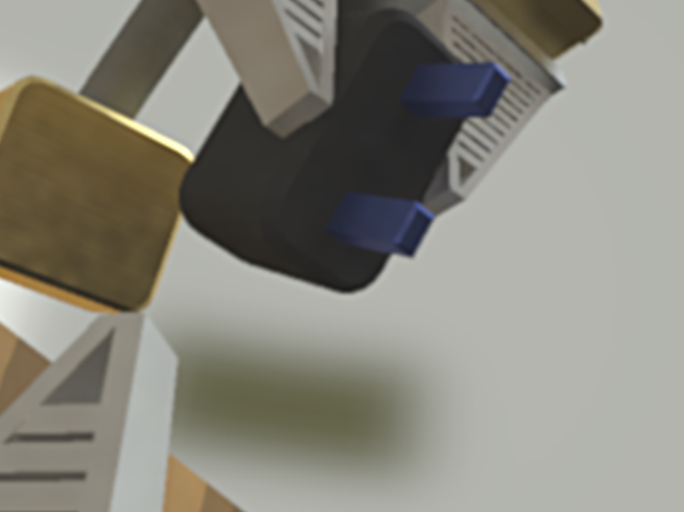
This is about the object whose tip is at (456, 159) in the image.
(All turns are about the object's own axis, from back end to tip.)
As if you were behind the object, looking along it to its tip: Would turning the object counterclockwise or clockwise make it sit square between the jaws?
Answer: clockwise
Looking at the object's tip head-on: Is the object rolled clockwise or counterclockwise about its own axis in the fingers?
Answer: clockwise
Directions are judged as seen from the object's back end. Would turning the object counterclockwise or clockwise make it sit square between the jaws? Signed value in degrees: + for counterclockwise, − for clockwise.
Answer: -5
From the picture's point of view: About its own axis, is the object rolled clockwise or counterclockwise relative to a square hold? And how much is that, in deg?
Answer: 5 degrees clockwise
